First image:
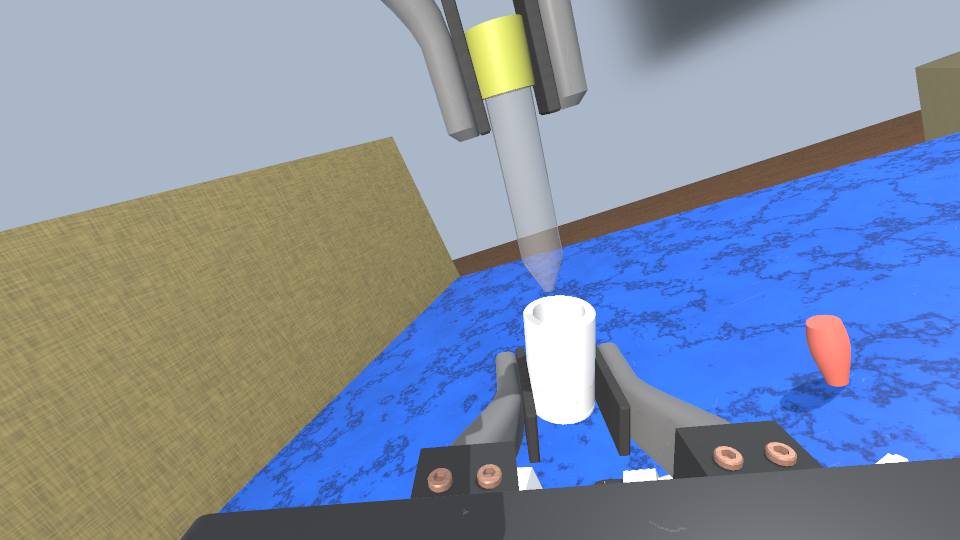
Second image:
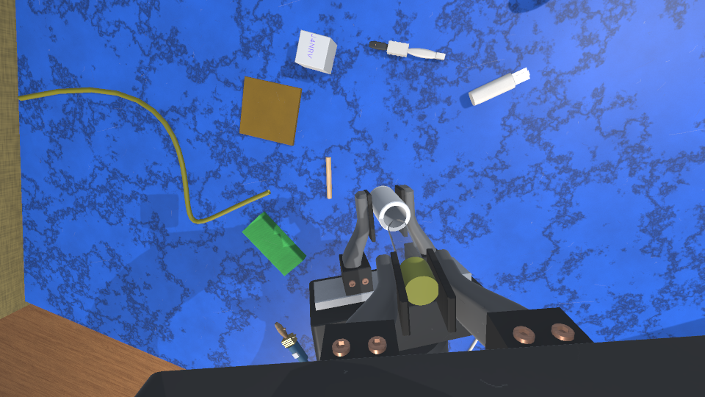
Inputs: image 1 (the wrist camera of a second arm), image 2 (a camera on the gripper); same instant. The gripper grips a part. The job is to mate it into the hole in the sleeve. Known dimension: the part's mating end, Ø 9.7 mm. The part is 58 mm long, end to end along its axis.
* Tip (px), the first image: (549, 289)
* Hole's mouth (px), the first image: (558, 311)
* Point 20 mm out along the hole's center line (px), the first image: (555, 235)
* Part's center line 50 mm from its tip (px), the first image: (502, 70)
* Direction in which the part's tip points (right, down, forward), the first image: [0.25, 0.90, 0.35]
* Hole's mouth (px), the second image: (395, 216)
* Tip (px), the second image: (394, 221)
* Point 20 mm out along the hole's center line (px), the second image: (407, 233)
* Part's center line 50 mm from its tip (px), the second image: (416, 277)
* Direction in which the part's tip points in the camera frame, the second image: [-0.02, -0.33, 0.94]
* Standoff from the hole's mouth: 6.0 mm
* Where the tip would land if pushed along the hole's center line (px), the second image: (391, 216)
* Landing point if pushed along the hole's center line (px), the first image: (550, 311)

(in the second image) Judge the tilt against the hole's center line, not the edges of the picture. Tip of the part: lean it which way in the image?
Left

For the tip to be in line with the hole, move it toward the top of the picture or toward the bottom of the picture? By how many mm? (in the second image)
Down, 0.2 mm
